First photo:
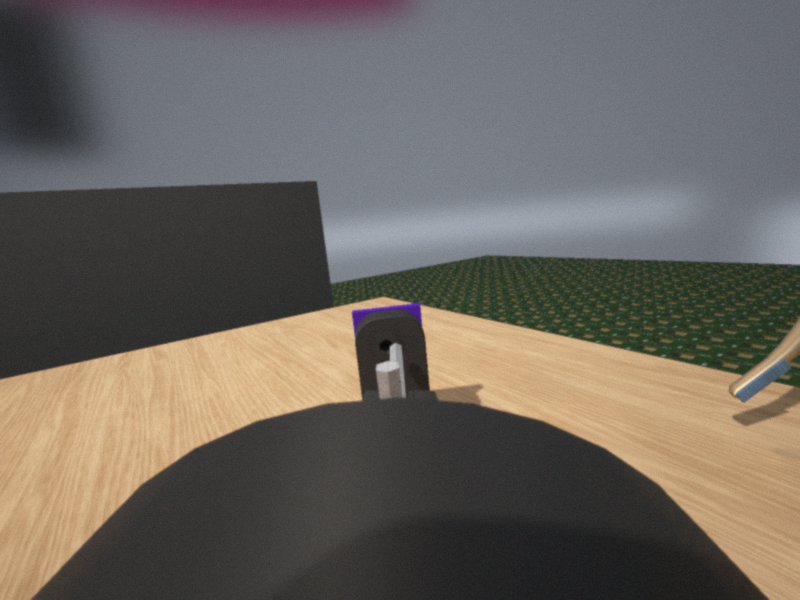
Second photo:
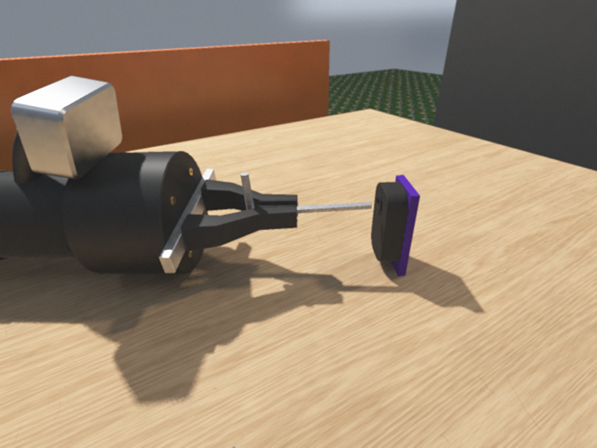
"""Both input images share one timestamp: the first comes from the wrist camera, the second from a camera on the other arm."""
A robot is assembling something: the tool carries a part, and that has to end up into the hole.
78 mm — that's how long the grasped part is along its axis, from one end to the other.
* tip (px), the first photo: (396, 348)
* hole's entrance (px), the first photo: (386, 346)
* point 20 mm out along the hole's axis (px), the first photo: (388, 363)
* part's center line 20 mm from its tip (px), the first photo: (397, 370)
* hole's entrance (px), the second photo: (377, 202)
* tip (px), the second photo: (370, 205)
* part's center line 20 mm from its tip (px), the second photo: (338, 207)
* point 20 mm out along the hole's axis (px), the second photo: (346, 203)
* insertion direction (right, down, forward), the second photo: [1.00, -0.04, 0.02]
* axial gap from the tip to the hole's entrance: 5.2 mm
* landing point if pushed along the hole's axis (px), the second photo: (379, 205)
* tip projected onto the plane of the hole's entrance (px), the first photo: (395, 344)
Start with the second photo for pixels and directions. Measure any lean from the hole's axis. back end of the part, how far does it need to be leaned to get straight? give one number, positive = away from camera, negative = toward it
-4°
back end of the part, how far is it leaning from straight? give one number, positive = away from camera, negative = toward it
+4°
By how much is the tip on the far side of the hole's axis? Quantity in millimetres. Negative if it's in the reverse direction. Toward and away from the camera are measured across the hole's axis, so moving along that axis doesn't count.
-3.3
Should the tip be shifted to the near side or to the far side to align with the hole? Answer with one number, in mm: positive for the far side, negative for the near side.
3.3
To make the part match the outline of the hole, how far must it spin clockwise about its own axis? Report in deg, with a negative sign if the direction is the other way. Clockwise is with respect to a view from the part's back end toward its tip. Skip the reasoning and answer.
1
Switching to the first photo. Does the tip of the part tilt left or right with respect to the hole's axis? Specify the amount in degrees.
4° right
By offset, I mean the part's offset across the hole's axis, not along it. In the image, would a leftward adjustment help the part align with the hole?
Yes
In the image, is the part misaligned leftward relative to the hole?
No
